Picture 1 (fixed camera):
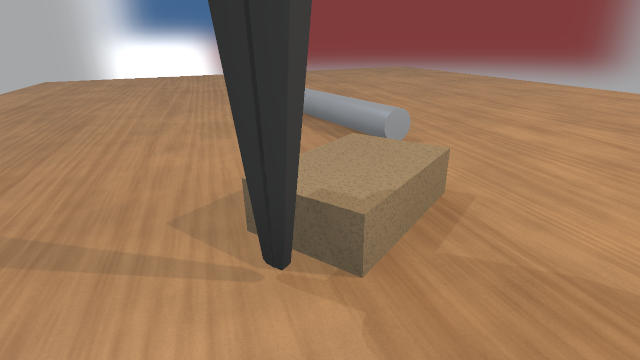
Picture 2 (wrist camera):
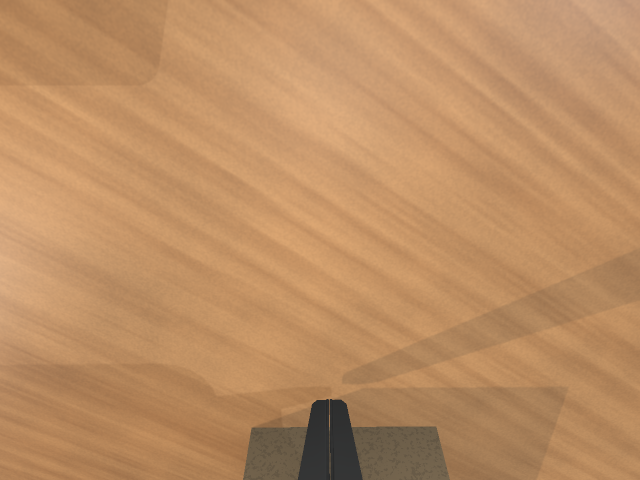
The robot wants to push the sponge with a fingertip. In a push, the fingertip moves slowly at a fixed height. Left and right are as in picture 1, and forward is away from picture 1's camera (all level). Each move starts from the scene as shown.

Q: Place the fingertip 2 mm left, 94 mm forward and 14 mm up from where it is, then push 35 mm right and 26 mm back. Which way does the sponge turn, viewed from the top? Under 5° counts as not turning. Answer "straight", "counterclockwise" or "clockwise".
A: clockwise

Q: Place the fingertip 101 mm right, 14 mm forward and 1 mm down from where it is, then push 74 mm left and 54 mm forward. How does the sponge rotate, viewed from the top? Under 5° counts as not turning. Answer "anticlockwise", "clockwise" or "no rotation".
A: anticlockwise

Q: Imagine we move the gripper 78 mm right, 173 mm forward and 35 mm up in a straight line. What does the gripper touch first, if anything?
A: The sponge

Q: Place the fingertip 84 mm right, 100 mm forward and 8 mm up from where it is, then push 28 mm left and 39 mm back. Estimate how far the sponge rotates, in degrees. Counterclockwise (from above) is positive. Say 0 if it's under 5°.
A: -6

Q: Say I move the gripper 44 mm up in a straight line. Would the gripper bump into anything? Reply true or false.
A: false

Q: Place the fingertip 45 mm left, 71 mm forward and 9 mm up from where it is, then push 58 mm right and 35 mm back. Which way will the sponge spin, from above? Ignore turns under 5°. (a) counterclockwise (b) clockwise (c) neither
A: a

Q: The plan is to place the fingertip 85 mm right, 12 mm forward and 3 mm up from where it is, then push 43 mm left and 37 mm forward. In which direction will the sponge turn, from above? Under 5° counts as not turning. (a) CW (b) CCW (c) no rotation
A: c

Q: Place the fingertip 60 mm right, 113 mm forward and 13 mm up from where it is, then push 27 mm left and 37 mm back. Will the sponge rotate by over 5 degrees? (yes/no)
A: yes

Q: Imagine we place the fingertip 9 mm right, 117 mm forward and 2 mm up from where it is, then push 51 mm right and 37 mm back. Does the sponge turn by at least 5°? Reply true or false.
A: true

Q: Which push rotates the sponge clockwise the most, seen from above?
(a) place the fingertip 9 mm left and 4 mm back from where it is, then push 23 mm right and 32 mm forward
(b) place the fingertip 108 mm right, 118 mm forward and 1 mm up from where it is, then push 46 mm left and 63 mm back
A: (b)

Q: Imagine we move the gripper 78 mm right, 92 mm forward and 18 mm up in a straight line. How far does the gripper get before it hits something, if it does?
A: About 16 mm

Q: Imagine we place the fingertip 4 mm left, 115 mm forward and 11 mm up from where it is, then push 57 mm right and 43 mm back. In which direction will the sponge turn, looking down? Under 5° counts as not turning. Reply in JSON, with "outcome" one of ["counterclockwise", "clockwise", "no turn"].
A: {"outcome": "clockwise"}

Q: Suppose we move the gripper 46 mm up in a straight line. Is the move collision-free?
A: Yes
